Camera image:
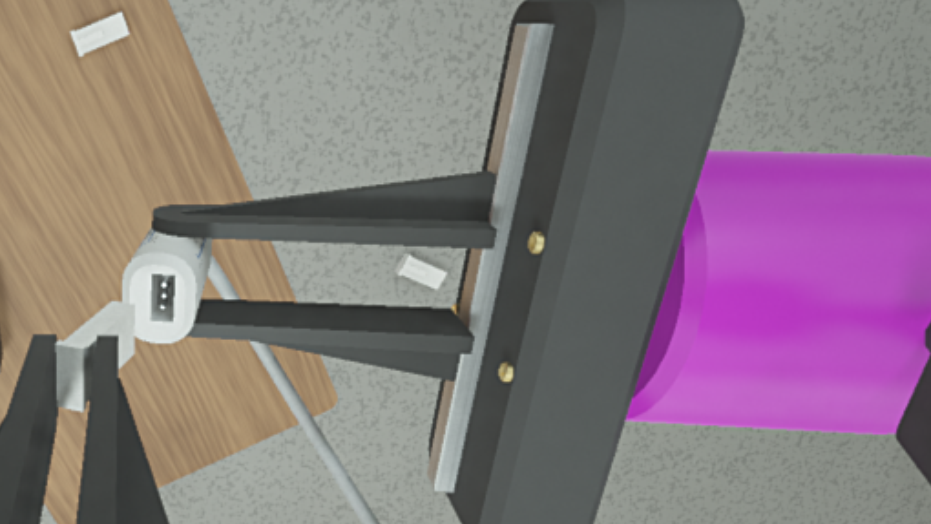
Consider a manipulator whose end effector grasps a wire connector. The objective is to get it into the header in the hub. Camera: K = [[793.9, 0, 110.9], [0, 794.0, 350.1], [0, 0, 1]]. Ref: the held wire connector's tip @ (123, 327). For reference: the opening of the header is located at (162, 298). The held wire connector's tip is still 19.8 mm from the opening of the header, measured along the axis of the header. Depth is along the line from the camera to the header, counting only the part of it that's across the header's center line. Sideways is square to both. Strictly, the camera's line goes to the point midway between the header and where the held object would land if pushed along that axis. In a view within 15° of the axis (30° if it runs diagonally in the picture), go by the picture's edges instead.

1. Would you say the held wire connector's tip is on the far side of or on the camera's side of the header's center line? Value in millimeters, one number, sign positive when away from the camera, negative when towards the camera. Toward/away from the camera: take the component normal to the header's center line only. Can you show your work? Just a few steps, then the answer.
Leading end at (123, 327), header at (162, 298)
Gap along the axis ≈ 19.8 mm
Pushed straight in, it lands at (138, 298)
Its miss has a component of 10.1 px away from the camera
Scale that way ≈ 3.75 px/mm
Offset = 10.1 / 3.75 = 2.7 mm
Answer: 2.7
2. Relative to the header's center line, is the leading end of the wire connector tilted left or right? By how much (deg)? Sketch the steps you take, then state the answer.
Leading end at (123, 327)
20 mm back along its center line: (88, 359)
If it were straight, that would be at (105, 362)
The difference has a component of 16.4 px left
At about 4.86 px/mm, that's 16.4 / 4.86 = 3.4 mm
Its rear end leans asin(3.4 / 20) = 10° that way, so its leading end points right
Answer: Right, 10°
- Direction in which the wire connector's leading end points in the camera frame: [0.37, -0.36, 0.86]
